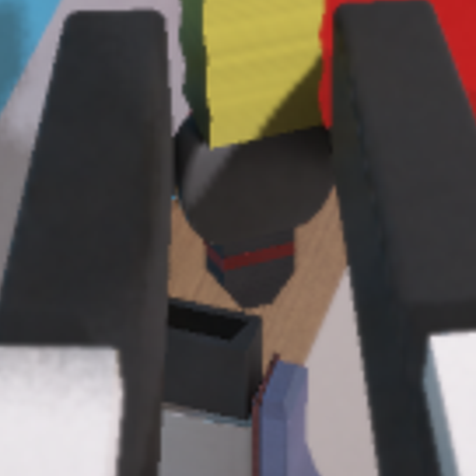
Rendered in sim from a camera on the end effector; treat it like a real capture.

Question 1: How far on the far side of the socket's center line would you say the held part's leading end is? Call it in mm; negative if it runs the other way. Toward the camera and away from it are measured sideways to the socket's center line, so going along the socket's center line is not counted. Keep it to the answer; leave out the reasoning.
-4.6
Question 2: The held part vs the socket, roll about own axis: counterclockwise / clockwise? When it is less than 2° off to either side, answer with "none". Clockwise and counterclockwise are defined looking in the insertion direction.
Counterclockwise
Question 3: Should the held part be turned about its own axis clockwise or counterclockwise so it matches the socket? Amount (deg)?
Clockwise, 35°
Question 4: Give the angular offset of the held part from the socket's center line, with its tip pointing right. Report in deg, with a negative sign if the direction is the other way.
0
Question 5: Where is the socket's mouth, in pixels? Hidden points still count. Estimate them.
(202,322)
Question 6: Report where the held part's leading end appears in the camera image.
(256,303)
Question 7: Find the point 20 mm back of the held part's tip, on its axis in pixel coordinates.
(253,181)
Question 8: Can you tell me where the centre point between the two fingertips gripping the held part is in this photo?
(250,83)
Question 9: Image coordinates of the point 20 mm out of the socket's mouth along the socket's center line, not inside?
(195,210)
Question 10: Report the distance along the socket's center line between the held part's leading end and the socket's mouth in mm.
7.9 mm
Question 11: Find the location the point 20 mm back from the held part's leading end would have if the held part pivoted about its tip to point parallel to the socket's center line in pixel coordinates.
(254,180)
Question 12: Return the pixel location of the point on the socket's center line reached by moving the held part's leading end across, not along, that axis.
(199,280)
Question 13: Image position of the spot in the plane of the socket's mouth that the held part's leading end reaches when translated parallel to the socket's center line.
(256,345)
